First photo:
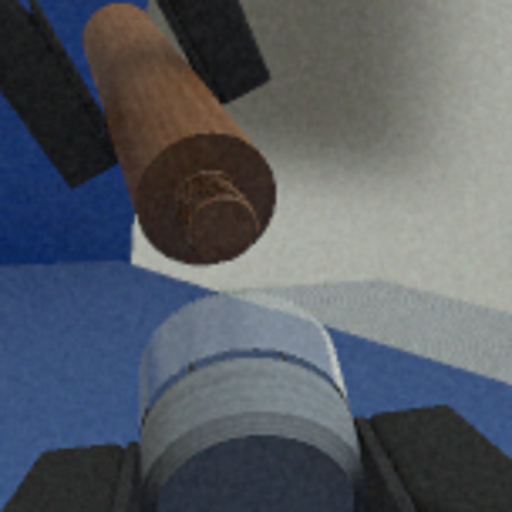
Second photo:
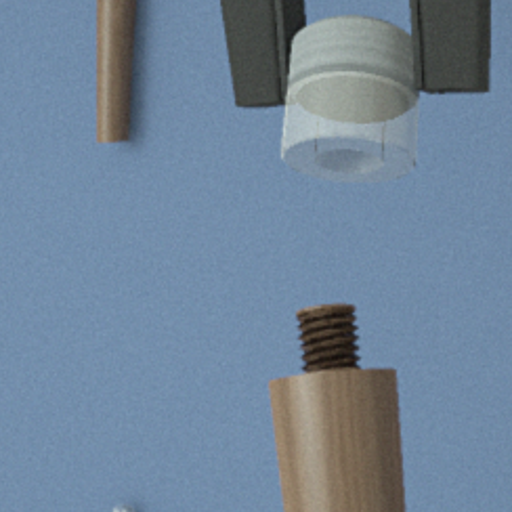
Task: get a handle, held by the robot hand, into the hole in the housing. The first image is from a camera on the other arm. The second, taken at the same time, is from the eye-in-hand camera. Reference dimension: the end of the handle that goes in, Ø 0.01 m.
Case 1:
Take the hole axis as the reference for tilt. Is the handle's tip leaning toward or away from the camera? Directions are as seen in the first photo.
It's leaning toward the camera.
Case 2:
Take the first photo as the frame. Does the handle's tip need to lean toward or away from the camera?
It needs to lean away from the camera.
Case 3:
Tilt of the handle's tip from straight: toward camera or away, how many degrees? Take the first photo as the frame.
Toward, 3.6°
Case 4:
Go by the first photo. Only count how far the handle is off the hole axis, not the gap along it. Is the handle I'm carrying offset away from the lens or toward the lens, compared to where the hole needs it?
It's offset toward the lens.
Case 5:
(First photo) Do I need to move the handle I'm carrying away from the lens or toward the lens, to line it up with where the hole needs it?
I need to move it away from the lens.
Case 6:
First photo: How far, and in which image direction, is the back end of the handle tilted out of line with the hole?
8.9° to the left
